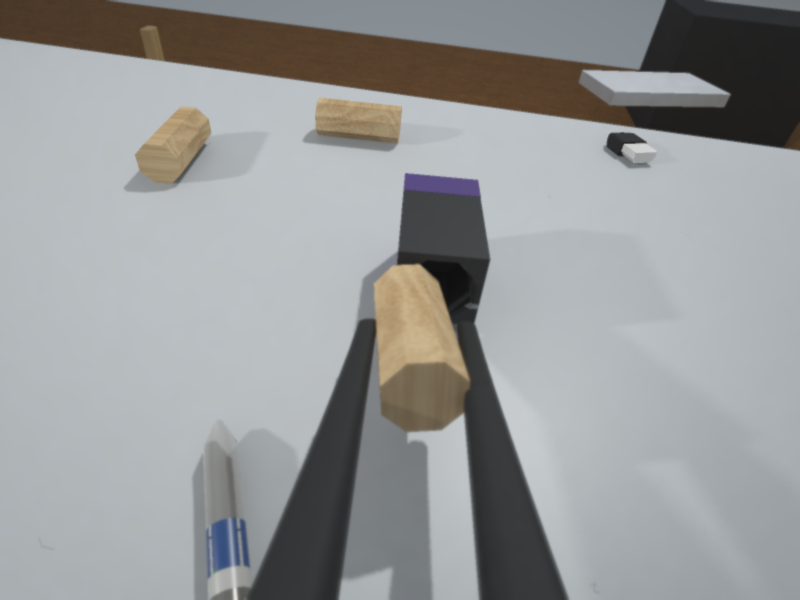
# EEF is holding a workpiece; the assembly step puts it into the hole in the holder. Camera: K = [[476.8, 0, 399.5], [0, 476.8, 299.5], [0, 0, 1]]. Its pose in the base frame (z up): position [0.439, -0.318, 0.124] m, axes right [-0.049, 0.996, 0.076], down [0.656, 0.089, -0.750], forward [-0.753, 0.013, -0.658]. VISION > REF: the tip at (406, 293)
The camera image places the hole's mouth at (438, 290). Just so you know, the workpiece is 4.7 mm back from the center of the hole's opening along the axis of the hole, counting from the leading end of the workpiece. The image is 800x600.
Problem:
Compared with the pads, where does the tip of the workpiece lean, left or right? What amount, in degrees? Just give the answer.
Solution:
Left, 7 degrees

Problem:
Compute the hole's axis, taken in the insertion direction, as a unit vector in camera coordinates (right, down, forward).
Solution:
[0.05, -0.66, 0.75]

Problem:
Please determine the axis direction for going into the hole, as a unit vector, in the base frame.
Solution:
[-1.00, 0.00, 0.00]

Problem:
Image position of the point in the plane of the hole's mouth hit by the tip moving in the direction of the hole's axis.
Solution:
(406, 284)

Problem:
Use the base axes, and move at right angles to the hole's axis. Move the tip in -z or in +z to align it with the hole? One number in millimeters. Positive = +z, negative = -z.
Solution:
-1

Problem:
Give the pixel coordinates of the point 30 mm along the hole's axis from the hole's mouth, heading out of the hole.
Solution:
(439, 358)

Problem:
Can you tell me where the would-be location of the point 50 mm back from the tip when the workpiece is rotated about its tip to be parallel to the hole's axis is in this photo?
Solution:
(398, 426)

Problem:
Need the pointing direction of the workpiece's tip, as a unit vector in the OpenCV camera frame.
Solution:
[-0.07, -0.48, 0.87]

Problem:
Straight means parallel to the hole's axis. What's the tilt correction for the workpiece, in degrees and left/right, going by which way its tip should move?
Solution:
7° right

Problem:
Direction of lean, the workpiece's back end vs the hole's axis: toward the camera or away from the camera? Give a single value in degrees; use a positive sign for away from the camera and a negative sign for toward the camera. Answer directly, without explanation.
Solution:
-12

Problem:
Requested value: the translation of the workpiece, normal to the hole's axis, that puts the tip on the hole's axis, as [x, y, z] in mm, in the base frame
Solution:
[0.0, 10.7, -1.4]

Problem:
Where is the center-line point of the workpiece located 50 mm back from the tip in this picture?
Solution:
(424, 396)

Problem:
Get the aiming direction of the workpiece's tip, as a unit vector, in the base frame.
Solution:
[-0.97, -0.11, -0.22]

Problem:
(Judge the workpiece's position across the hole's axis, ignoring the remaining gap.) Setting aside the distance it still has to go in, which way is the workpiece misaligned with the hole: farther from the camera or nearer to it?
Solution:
Nearer

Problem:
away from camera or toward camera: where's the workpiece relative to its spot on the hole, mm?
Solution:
toward camera, 2 mm

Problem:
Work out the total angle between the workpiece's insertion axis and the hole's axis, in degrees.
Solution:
14 degrees
